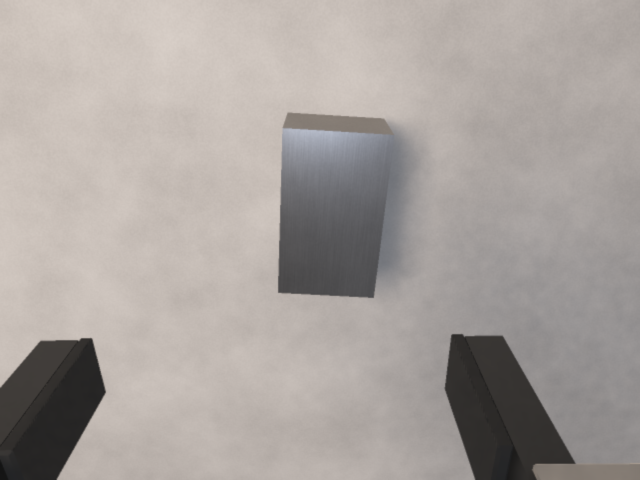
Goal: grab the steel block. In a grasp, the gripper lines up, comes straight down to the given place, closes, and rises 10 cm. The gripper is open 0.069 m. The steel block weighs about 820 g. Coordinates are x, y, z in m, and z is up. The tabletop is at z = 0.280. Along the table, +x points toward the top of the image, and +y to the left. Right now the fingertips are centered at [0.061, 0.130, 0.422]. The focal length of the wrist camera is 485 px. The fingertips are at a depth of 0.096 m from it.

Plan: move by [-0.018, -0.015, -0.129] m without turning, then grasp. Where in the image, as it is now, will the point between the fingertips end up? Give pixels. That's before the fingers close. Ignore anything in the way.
[332, 209]

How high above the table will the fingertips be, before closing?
0.013 m

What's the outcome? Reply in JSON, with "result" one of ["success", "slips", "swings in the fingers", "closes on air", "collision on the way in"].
{"result": "success"}

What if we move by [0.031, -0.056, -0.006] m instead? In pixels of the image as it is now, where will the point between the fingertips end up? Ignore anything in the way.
[573, 207]

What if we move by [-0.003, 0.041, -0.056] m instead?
[156, 250]
